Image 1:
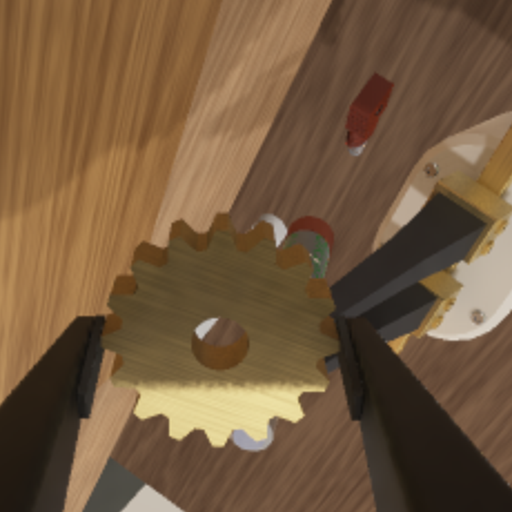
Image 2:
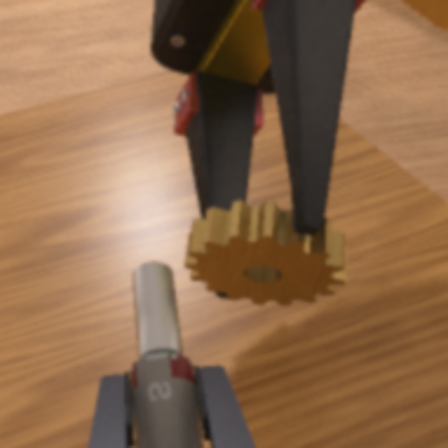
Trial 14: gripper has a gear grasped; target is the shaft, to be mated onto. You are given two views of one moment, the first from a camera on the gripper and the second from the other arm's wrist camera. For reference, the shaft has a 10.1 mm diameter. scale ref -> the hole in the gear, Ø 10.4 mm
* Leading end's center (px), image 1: [220, 321]
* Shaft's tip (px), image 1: [248, 437]
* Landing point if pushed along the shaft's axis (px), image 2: [267, 293]

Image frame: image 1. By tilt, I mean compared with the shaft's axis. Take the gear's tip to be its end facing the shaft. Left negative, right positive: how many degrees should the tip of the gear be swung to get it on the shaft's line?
9.7°

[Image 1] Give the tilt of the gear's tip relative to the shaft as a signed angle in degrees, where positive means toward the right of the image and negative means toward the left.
-9.7°

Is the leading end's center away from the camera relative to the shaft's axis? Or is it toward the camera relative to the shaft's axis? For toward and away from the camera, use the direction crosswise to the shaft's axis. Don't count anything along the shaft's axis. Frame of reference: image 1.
Toward

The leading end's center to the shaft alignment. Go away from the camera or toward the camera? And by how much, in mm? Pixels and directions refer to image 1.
Away, 31.1 mm
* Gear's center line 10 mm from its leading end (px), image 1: [220, 343]
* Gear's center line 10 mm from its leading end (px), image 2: [265, 241]

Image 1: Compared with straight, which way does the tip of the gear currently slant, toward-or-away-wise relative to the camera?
Away from the camera

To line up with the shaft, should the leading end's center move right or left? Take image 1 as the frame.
Right

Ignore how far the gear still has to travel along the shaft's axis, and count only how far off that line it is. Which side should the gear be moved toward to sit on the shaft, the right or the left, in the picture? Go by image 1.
right
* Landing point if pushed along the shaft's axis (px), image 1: [227, 304]
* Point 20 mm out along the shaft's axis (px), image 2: [146, 207]
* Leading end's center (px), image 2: [262, 274]
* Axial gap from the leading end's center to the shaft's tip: 6.2 mm
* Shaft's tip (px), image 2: [152, 269]
